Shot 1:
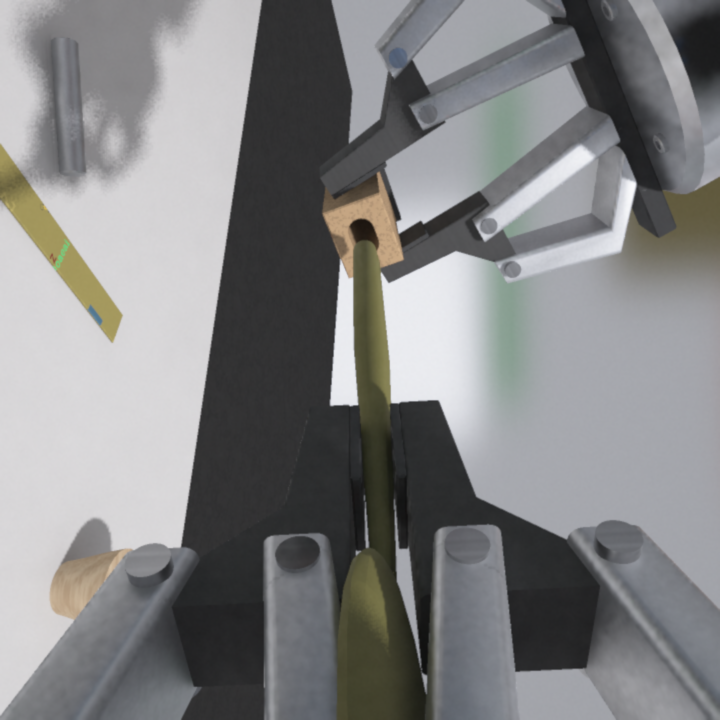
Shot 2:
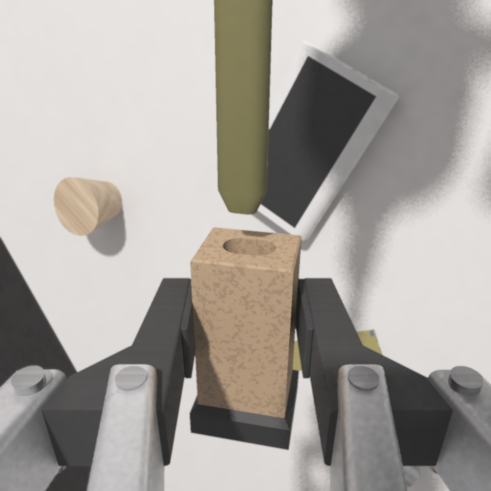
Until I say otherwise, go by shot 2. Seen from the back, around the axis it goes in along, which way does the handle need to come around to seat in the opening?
Counterclockwise
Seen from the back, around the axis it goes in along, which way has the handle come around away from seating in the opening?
Clockwise
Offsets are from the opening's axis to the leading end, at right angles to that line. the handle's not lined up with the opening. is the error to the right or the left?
to the left
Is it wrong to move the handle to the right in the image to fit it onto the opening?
No
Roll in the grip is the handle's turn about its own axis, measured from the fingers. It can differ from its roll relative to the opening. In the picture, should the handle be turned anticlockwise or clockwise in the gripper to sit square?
clockwise
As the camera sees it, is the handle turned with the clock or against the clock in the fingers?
against
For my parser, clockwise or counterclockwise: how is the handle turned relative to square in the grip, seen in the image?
counterclockwise
